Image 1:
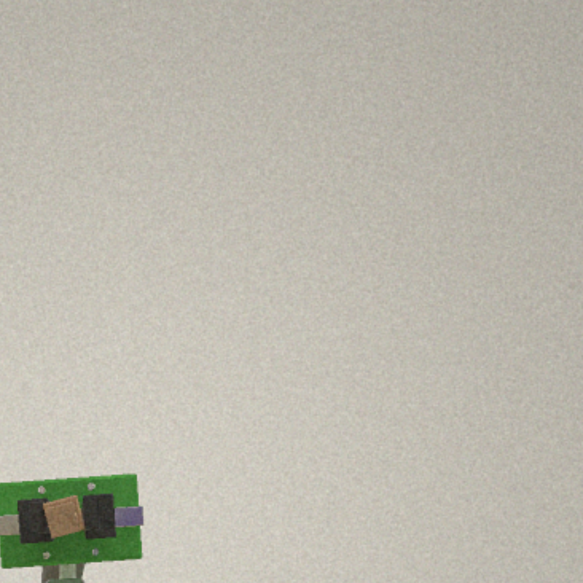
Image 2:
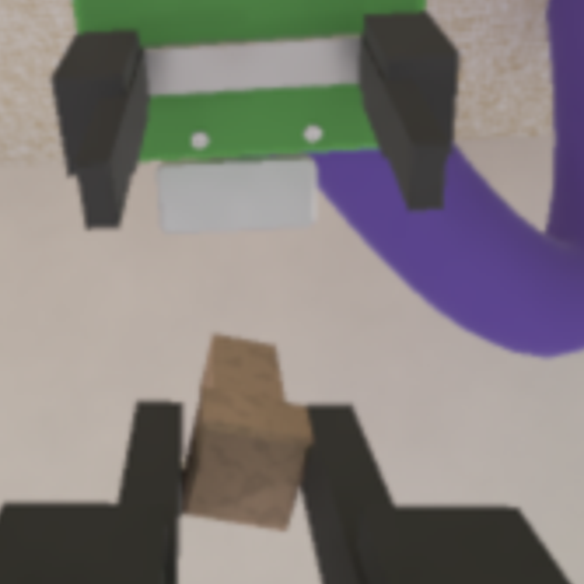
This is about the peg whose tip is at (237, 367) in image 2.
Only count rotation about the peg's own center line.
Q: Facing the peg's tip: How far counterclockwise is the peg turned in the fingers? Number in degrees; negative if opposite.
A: 11

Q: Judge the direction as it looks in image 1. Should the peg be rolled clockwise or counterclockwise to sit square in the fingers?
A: Clockwise
